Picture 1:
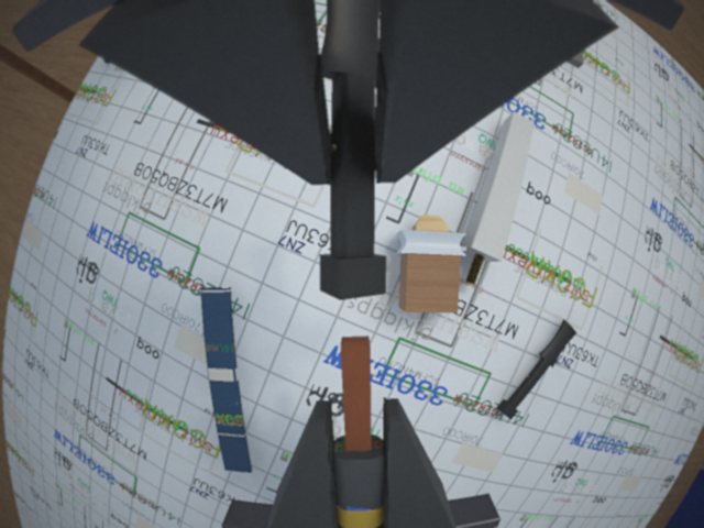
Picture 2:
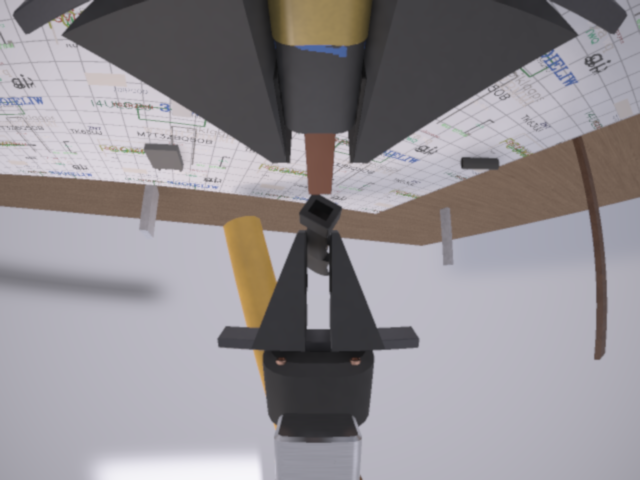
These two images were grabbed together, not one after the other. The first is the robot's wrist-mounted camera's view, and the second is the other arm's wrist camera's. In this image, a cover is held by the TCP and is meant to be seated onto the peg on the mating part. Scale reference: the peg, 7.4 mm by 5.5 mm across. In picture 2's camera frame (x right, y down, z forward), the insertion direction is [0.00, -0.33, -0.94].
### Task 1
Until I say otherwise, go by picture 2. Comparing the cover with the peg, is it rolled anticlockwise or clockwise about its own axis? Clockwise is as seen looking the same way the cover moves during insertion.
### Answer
anticlockwise

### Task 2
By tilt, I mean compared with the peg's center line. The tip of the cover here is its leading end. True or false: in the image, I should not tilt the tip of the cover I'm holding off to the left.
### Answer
False

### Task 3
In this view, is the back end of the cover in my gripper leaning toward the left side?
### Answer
Yes

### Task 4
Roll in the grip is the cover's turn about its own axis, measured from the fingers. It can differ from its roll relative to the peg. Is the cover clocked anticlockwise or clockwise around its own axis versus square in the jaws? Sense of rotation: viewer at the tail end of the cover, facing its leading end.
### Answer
anticlockwise

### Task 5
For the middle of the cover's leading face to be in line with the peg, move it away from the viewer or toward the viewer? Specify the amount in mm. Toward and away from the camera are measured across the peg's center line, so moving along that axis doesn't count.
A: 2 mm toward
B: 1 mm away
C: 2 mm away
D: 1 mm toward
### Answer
C
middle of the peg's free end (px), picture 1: [355, 338]
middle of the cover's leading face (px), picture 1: [352, 292]
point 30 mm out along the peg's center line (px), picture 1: [351, 218]
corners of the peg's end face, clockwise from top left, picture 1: [342, 335], [368, 335], [369, 342], [341, 342]
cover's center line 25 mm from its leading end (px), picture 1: [352, 186]
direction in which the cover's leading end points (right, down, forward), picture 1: [0.00, 0.99, 0.14]
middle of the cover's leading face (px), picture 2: [320, 210]
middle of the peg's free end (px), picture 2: [319, 187]
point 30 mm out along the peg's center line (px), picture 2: [319, 223]
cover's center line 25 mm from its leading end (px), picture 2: [318, 234]
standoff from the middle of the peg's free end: 13 mm
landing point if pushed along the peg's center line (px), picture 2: [321, 193]
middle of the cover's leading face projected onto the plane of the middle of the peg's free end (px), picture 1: [353, 342]

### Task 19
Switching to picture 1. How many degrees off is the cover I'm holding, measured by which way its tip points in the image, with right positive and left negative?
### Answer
-2.1°

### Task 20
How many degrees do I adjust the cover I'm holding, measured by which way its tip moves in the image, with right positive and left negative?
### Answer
2.1°

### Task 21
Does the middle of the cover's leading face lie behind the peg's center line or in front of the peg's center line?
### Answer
in front

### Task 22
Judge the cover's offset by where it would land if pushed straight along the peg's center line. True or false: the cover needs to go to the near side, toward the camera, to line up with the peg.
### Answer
False
